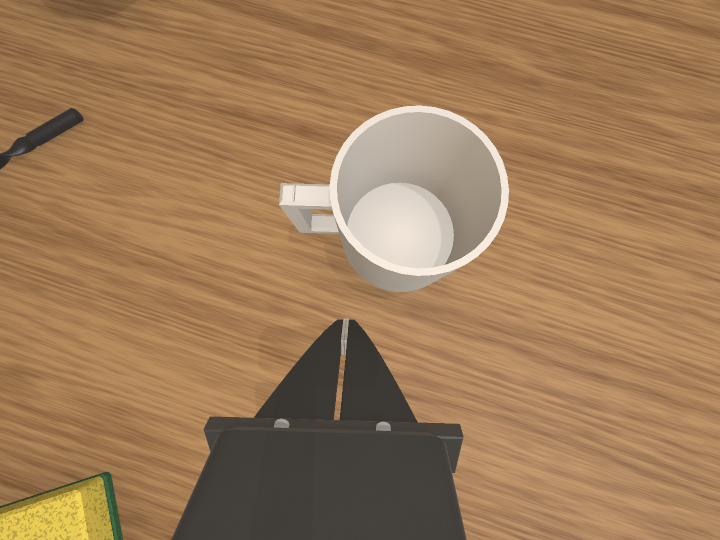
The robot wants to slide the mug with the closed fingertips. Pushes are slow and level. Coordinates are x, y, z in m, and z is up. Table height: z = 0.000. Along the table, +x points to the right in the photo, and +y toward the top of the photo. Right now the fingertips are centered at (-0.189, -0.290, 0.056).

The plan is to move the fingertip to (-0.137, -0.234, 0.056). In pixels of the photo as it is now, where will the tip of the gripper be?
(437, 225)

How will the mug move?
It slides, and turns counterclockwise by about 40° (seen from above).

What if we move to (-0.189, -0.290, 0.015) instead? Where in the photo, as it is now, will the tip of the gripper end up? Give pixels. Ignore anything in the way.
(349, 324)

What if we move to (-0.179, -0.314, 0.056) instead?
(364, 371)

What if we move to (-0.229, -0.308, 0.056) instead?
(270, 359)

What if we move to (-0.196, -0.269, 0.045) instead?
(335, 289)

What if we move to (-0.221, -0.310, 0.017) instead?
(299, 356)

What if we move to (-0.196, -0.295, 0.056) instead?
(332, 334)

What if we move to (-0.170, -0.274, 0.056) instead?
(380, 297)

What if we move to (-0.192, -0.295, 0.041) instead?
(342, 333)
